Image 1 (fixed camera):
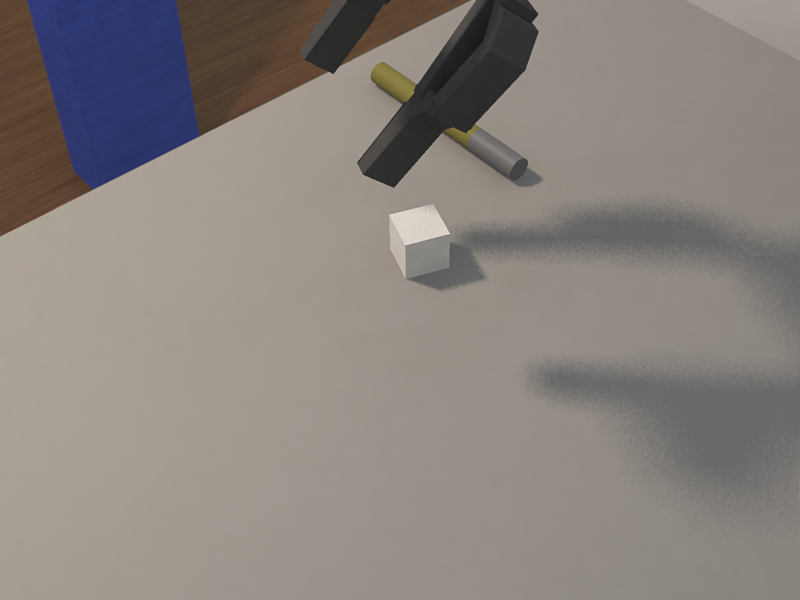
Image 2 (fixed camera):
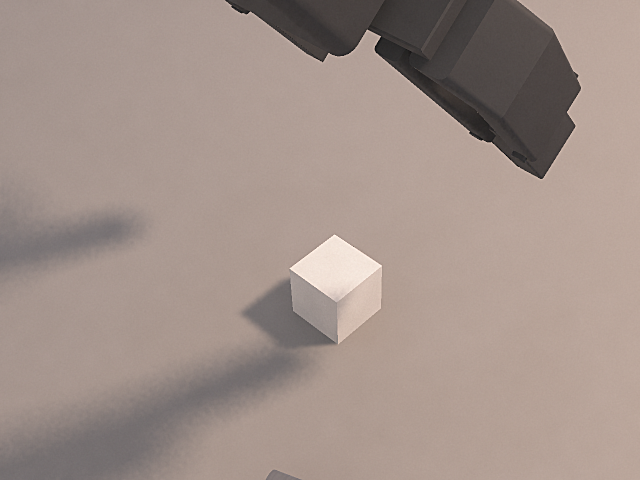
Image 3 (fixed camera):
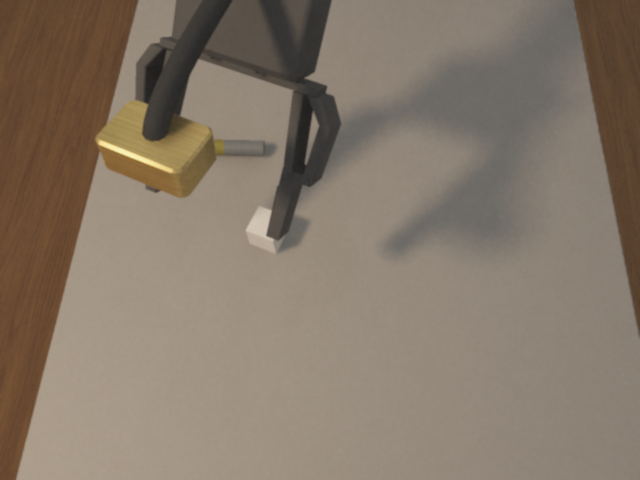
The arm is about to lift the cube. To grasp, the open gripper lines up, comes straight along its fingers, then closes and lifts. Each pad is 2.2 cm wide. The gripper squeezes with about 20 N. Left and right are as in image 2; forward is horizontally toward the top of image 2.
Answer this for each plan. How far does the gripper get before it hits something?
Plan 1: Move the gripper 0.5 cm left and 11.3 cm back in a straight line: All the way
